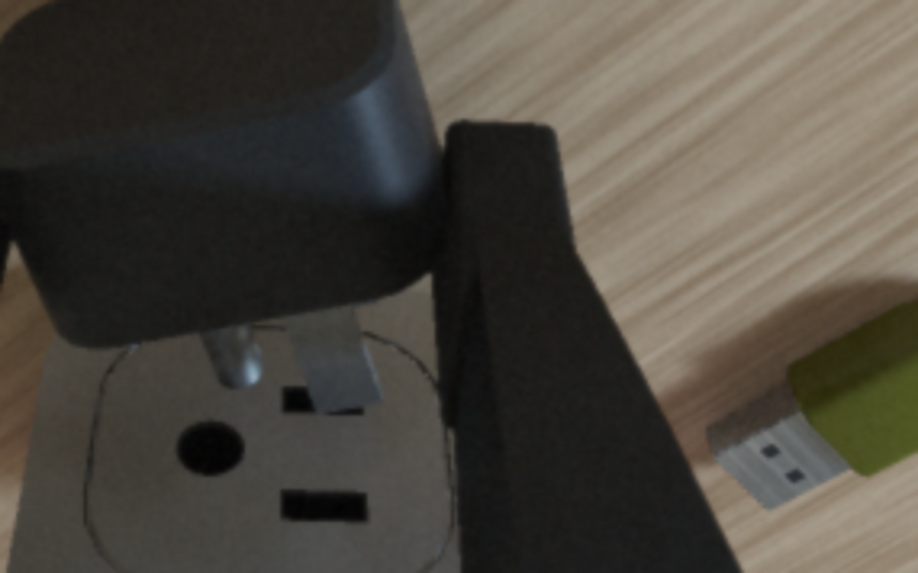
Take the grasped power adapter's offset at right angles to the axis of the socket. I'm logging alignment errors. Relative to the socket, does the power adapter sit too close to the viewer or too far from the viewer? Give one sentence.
It sits too far from the viewer.
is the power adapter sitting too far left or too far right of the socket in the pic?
too far right
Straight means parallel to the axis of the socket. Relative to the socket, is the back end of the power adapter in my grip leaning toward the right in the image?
No
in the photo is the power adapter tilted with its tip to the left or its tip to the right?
right
